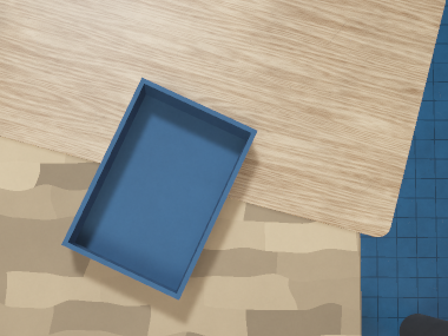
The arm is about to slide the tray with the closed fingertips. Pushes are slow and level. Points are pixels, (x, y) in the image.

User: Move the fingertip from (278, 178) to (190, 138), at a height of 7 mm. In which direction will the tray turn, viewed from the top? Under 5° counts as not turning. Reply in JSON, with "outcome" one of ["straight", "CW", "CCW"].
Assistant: {"outcome": "CCW"}
